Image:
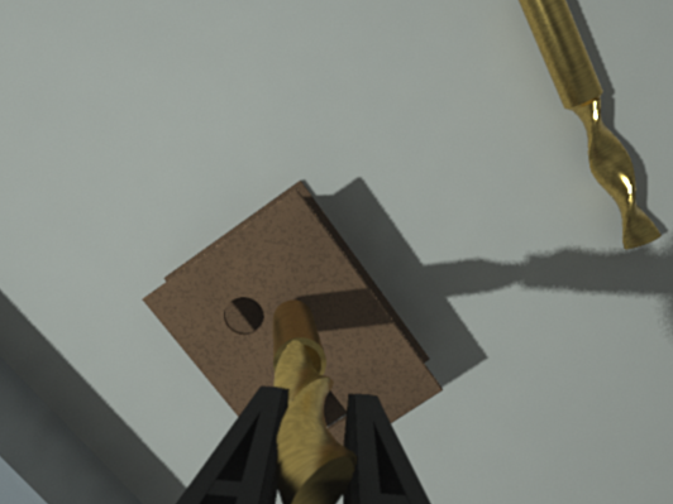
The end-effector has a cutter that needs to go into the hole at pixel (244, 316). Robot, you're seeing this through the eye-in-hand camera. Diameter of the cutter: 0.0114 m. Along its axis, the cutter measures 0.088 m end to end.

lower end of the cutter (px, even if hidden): (292, 318)
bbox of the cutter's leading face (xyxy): [276, 303, 308, 334]
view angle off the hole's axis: 22°
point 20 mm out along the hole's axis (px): (232, 343)
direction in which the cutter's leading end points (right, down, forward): [-0.11, -0.09, 0.99]
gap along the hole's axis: 3.2 mm
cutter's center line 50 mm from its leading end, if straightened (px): (277, 409)
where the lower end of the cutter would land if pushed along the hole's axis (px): (293, 314)

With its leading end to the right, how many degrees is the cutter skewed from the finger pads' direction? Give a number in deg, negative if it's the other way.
-7

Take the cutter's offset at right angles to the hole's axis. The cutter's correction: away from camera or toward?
Away from the camera.

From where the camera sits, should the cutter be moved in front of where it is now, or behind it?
behind

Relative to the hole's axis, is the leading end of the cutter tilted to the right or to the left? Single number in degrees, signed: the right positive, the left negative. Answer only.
-4

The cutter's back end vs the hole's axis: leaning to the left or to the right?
right

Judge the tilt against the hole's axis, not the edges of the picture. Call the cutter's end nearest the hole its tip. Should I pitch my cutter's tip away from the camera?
No.

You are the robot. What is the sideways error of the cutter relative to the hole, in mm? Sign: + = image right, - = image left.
+13.6 mm

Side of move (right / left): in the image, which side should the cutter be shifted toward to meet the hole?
Left
